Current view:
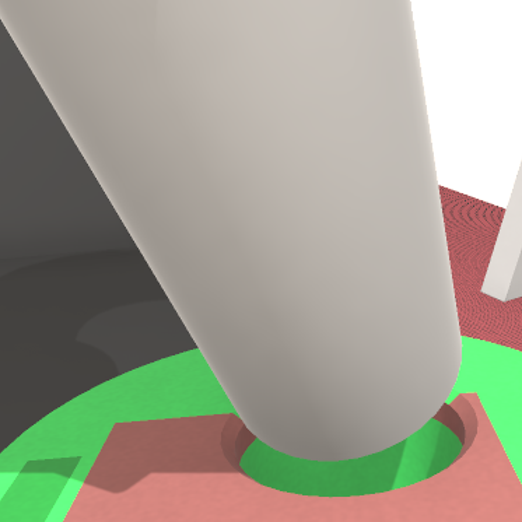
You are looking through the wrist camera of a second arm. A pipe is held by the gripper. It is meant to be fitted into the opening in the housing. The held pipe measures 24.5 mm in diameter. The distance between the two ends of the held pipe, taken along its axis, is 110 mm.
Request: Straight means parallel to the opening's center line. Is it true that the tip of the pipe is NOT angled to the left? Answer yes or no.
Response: yes

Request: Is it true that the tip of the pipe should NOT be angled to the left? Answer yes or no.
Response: no

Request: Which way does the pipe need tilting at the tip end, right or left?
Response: Left

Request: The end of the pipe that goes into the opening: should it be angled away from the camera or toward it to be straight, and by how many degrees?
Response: Toward the camera, 28°

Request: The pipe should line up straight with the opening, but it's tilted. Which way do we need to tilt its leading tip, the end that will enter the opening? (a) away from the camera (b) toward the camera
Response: b

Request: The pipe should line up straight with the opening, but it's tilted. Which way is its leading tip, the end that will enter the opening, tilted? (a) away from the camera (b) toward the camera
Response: a
